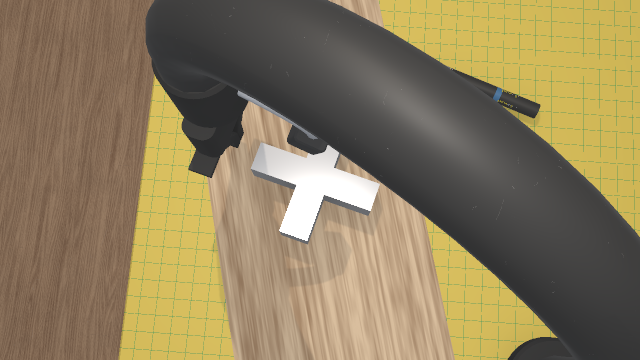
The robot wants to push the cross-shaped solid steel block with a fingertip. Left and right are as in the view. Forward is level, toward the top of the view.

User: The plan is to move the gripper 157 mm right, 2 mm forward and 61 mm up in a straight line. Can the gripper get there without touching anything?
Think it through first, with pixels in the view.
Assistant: Path of the gripper's tip: (235, 138) to (394, 118)
Height above the table: 15 mm to 76 mm
After 27 mm, a finger hits the cross-shaped solid steel block at (260, 143).
Answer: No.
